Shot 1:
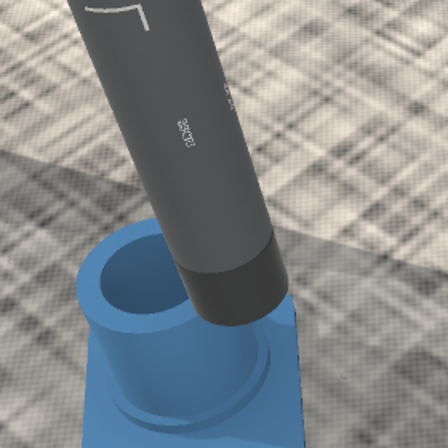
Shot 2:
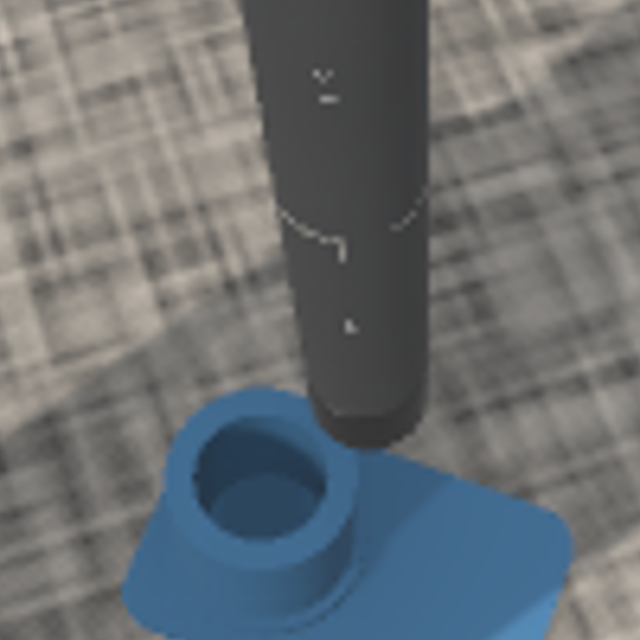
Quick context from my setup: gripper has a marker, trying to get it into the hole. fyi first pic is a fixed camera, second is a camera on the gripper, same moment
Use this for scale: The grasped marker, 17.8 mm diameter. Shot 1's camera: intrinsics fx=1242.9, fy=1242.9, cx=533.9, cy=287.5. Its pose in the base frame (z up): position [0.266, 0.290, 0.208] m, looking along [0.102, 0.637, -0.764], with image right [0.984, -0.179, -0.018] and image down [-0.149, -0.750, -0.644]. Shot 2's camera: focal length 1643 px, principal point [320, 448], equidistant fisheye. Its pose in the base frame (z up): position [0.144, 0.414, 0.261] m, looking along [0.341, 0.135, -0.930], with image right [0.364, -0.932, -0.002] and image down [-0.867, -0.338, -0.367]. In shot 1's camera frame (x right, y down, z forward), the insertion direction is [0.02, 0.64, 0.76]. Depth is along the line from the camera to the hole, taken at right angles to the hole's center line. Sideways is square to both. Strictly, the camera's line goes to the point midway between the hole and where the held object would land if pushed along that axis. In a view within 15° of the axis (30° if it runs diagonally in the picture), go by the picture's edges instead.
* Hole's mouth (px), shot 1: [154, 272]
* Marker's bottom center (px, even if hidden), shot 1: [241, 292]
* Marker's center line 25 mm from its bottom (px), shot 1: [205, 192]
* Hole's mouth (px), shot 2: [260, 476]
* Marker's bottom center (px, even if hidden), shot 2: [368, 397]
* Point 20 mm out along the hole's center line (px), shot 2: [255, 425]
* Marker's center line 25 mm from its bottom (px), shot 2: [363, 328]
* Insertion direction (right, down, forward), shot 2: [0.00, 0.37, 0.93]
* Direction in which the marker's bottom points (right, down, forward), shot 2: [0.06, 0.34, 0.94]
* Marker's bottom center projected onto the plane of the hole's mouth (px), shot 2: [368, 405]
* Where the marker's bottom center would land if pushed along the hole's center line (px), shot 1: [244, 303]
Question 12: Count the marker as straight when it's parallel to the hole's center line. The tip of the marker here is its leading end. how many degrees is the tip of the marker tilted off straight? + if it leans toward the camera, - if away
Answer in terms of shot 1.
+3.0°
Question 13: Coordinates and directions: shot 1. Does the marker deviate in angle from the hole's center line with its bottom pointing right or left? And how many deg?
Right, 1.8°
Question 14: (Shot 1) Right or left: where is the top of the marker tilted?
left
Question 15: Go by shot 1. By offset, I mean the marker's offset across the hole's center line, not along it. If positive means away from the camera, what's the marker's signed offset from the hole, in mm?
-14 mm
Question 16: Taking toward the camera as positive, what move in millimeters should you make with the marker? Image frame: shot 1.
-14 mm
